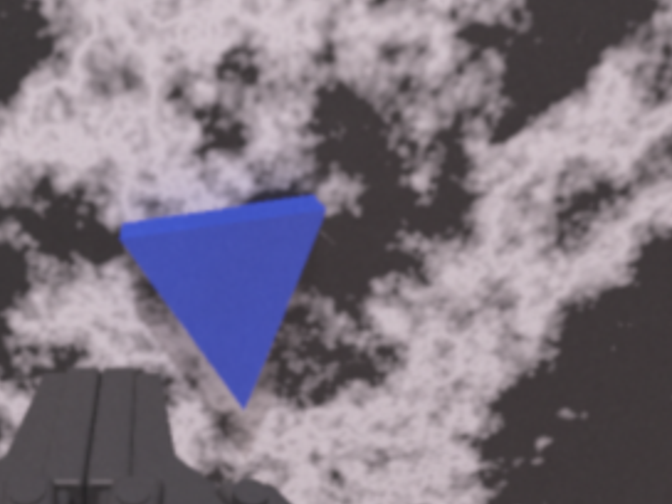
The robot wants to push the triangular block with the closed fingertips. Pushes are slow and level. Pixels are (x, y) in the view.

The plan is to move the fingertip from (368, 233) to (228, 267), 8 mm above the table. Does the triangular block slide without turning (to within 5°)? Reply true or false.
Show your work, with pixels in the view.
In the view, it goes mostly left.
The center of mass is at (227, 281).
The push's line passes above the center of mass.
Pushing left, above the center of mass, turns it counterclockwise.
Answer: false
